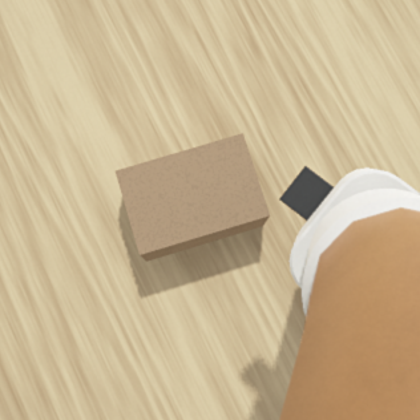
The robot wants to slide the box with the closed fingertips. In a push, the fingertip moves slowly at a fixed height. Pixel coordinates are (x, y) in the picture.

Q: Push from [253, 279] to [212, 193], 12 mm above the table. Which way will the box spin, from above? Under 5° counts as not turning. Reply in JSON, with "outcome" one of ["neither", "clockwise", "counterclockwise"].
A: {"outcome": "counterclockwise"}

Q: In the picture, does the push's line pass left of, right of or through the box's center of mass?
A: Right of it

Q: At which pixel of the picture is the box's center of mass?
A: [192, 199]

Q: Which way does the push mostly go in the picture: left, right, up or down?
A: up
